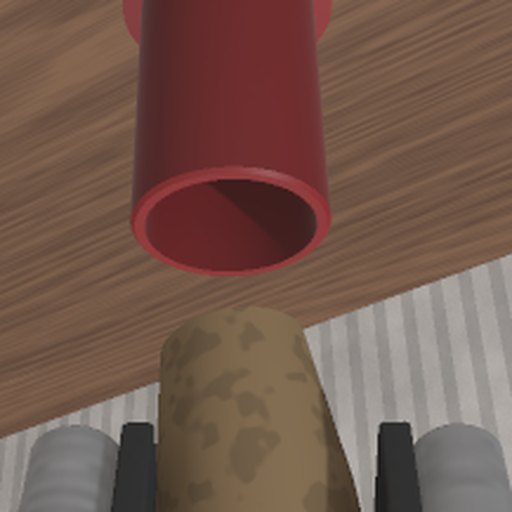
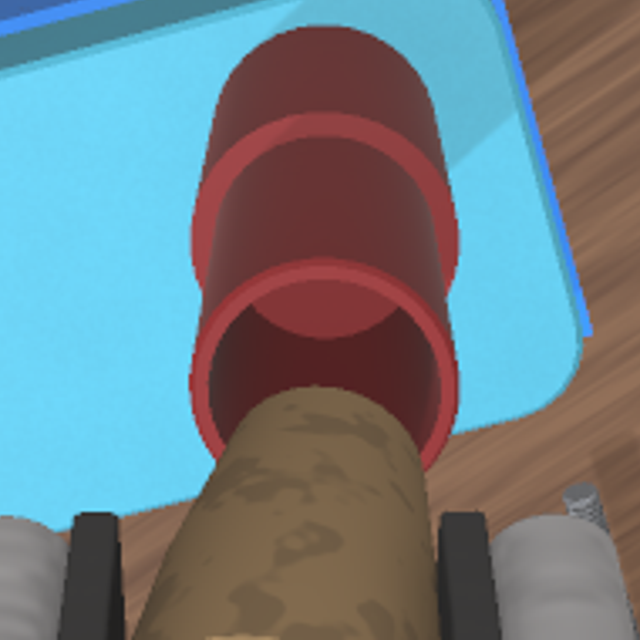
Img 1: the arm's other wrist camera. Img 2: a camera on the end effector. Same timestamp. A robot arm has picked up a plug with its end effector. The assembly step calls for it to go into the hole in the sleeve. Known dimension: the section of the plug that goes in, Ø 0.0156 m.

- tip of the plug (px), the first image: x=233, y=347
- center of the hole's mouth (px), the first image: x=231, y=227
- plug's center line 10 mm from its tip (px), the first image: x=249, y=462
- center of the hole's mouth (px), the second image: x=324, y=390
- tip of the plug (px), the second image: x=324, y=478
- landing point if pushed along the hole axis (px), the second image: x=324, y=390
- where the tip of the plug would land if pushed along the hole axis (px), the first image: x=231, y=227
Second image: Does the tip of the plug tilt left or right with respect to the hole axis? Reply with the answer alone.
right
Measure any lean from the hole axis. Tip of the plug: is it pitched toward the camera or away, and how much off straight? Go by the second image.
Toward, 4°
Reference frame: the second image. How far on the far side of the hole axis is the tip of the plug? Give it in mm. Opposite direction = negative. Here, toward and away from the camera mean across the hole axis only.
0.0
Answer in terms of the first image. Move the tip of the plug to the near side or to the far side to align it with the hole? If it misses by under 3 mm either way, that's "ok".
ok
